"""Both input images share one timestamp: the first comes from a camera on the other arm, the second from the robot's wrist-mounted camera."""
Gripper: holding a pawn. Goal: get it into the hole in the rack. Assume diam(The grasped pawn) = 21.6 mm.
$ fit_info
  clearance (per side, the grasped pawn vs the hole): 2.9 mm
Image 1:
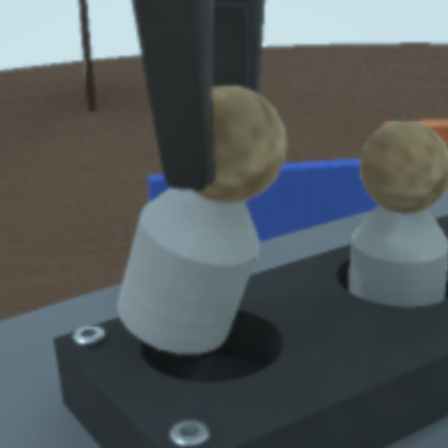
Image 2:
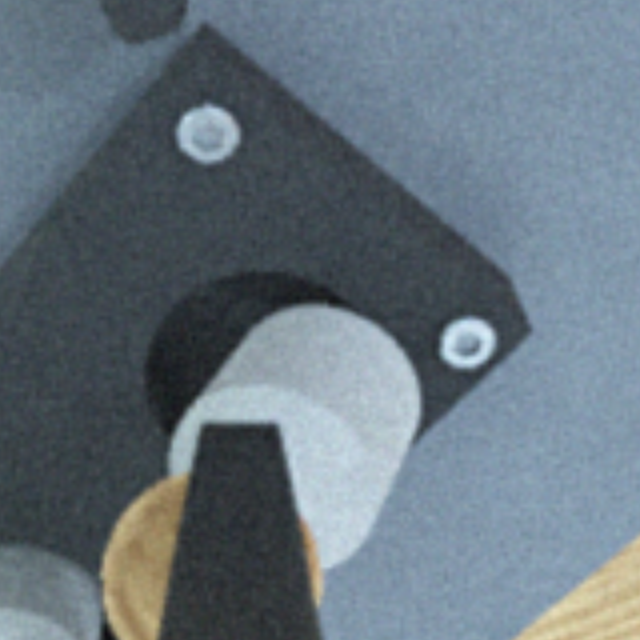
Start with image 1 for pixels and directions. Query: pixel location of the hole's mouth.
(211, 342)
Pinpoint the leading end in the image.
(172, 317)
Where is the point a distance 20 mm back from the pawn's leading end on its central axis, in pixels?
(201, 228)
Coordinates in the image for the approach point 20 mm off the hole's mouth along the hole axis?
(207, 245)
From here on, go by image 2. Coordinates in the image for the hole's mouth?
(261, 379)
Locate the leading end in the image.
(326, 392)
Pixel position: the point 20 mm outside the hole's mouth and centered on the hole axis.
(264, 474)
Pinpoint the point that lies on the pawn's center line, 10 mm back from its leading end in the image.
(300, 435)
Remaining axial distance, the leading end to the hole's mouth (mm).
5.0 mm
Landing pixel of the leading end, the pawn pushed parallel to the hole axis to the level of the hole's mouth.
(323, 371)
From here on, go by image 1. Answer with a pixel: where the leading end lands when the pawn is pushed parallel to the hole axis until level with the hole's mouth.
(174, 340)
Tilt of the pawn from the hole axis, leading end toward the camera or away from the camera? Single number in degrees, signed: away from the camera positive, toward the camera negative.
8
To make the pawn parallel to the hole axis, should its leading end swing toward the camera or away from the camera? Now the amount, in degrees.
8° toward
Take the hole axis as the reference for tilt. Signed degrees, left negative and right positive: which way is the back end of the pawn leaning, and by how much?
+17°
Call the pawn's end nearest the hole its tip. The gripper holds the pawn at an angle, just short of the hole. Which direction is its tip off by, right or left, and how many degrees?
Left, 17 degrees
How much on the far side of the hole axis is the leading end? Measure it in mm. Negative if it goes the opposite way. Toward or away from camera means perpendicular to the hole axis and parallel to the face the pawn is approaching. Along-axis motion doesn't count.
1.5
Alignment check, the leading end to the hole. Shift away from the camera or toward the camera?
Toward
